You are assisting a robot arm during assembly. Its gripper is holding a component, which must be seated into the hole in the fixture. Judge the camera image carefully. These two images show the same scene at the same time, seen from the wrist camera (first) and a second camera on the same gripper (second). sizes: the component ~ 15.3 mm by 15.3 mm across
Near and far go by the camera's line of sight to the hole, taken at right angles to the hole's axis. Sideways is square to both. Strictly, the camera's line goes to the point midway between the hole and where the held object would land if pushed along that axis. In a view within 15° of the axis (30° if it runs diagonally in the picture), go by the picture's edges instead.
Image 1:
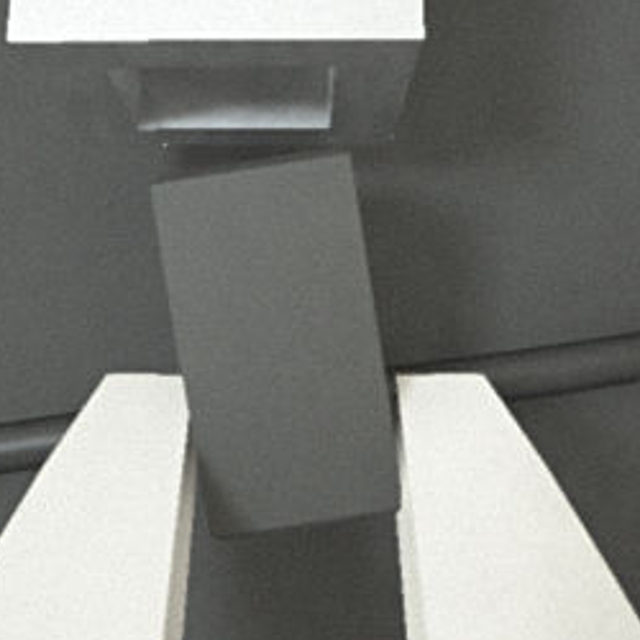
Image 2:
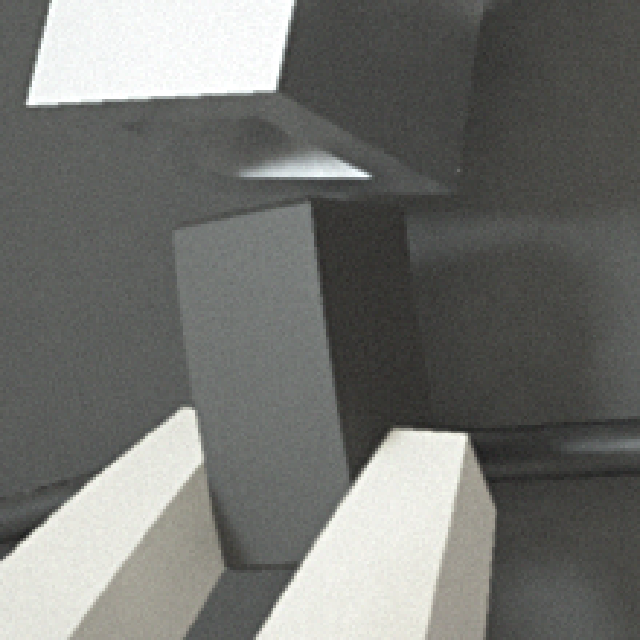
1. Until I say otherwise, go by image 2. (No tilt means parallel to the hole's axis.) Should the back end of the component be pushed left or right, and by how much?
Left, 14°

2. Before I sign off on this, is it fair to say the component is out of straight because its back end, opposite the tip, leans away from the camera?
Yes

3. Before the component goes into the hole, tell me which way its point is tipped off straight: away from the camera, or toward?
Toward

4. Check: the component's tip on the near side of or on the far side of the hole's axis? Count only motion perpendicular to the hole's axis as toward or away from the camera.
far side

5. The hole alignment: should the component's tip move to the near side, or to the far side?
near side
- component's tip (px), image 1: x=250, y=164
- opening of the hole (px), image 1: x=226, y=100
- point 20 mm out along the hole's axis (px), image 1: x=223, y=356
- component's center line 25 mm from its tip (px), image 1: x=298, y=457
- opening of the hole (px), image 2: x=244, y=151
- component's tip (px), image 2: x=289, y=212
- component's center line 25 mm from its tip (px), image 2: x=332, y=504
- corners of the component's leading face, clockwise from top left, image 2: x=181, y=222, x=307, y=195, x=394, y=203, x=274, y=227
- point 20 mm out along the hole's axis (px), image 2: x=213, y=392
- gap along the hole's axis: 3.8 mm
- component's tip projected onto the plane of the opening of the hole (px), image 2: x=296, y=169
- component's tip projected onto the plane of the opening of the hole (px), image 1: x=251, y=120

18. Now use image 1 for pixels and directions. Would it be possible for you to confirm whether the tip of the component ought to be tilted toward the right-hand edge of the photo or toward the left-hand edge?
It ought to be tilted toward the right-hand edge.
